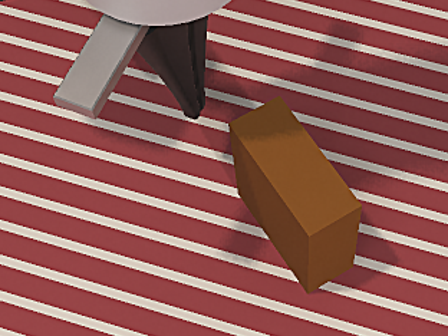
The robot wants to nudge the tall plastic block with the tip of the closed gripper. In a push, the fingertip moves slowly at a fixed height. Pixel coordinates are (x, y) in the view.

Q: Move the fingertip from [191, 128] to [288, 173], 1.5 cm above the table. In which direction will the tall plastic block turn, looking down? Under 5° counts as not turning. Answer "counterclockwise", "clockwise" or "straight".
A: clockwise
